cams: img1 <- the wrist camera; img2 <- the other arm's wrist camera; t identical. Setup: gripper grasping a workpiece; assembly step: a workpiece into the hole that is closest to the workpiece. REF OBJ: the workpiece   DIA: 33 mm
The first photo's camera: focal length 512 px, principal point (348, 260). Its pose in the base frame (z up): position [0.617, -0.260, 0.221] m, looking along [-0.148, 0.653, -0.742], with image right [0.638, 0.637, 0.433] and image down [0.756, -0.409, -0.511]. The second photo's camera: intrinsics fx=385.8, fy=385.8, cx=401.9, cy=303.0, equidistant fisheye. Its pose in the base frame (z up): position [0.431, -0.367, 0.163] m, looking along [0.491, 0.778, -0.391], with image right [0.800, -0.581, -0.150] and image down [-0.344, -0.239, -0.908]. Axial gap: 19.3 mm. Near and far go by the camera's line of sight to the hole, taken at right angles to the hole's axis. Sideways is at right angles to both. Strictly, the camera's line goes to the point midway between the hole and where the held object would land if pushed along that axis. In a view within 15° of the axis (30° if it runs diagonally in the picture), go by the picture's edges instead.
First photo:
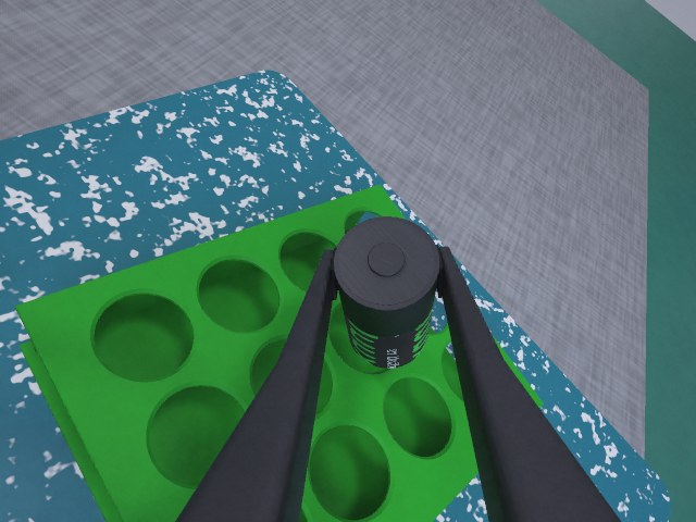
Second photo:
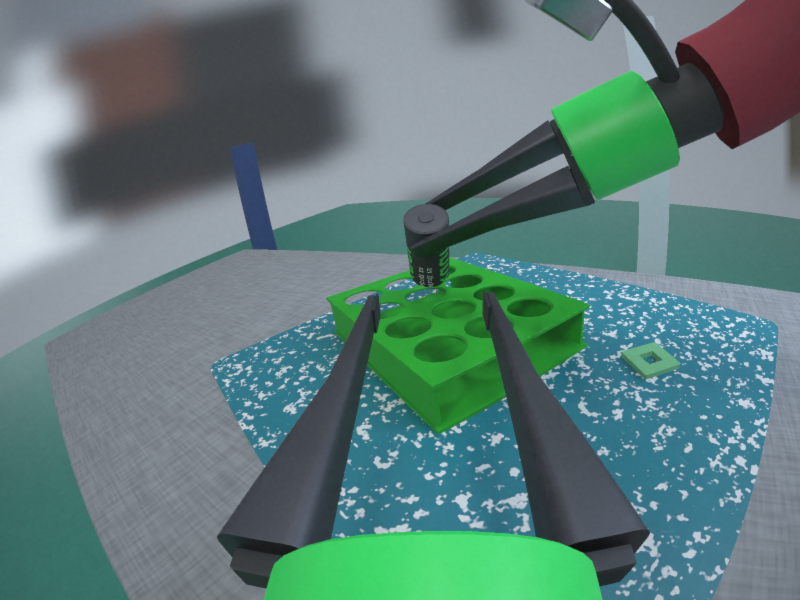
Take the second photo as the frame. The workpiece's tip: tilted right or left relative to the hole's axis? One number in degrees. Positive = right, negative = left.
-2
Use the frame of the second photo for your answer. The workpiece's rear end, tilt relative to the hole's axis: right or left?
Right
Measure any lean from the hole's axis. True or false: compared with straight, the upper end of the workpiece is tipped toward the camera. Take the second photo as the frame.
True
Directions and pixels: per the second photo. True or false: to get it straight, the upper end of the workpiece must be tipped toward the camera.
False
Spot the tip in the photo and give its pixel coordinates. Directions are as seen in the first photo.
(388, 329)
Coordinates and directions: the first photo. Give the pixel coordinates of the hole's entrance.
(365, 334)
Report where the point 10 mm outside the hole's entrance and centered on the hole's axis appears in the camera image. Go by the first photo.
(376, 325)
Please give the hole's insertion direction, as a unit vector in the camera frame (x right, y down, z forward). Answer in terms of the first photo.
[-0.43, 0.51, 0.74]
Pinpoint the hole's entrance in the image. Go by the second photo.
(425, 293)
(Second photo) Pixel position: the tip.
(429, 272)
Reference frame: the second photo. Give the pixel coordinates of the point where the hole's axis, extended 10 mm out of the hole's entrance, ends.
(423, 283)
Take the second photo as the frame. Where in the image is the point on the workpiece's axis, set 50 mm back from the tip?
(426, 228)
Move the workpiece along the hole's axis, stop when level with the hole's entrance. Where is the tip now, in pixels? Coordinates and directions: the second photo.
(432, 293)
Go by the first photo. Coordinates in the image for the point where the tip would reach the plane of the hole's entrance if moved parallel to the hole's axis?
(366, 347)
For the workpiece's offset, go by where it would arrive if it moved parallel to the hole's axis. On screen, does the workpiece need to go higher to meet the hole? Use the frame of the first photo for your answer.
Yes
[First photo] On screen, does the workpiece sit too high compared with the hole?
No
